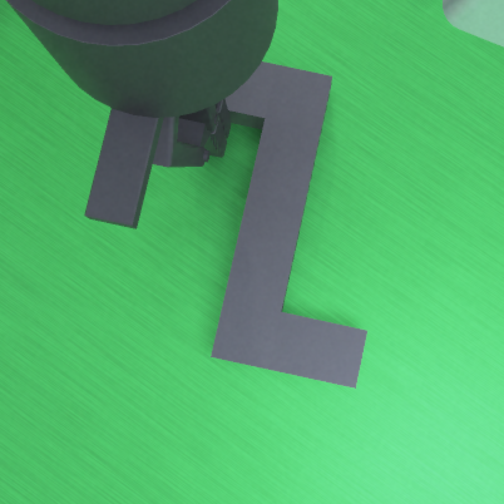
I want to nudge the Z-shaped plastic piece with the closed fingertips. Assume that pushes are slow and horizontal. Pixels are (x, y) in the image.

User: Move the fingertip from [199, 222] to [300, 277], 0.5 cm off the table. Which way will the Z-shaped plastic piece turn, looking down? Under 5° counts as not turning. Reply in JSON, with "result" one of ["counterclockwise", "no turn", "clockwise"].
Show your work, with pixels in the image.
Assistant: In the image, it goes mostly right.
The center of mass is at [273, 217].
The push's line passes below the center of mass.
Pushing right, below the center of mass, turns it counterclockwise.
Answer: {"result": "counterclockwise"}
